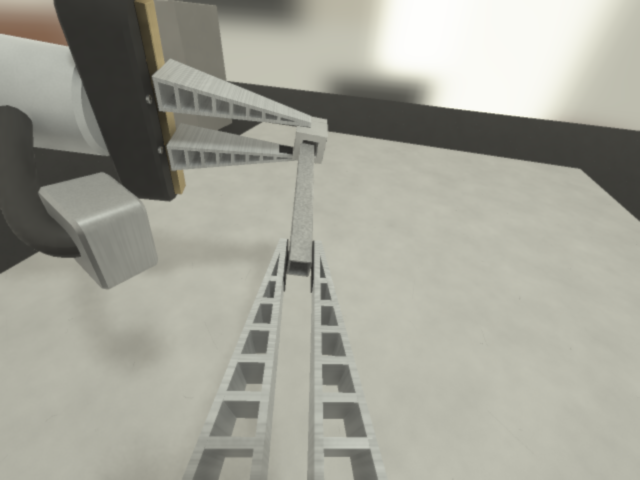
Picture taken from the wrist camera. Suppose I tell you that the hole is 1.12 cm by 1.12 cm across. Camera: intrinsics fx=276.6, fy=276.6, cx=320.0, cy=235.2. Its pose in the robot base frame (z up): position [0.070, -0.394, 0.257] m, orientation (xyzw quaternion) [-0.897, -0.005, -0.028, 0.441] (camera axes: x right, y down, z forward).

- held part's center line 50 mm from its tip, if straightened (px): [303, 192]
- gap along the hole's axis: 0 mm

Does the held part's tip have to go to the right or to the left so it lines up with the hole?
right

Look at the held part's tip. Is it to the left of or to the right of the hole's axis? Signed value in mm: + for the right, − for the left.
-2

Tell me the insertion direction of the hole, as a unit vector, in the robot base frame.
[0.00, 0.99, 0.14]

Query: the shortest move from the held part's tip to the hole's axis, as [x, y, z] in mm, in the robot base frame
[2.3, -0.2, 1.4]
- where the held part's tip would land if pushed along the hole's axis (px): [306, 150]

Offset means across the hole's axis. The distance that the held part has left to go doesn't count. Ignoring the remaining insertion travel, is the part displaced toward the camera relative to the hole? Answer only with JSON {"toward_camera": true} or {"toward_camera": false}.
{"toward_camera": false}

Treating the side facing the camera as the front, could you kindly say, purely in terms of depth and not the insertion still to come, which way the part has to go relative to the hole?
Toward the front

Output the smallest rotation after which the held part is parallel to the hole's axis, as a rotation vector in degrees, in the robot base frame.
[3, 0, 0]

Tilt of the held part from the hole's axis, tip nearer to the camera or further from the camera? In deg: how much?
further, 3°

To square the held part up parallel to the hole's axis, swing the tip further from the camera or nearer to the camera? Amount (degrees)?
nearer, 3°

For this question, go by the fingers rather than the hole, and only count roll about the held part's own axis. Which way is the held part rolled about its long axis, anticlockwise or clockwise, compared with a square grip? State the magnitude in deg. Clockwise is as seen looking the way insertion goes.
clockwise, 6°
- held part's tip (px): [306, 150]

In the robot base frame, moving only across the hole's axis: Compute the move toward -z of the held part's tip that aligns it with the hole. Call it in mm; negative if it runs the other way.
-1
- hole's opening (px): [309, 148]
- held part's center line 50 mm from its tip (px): [303, 189]
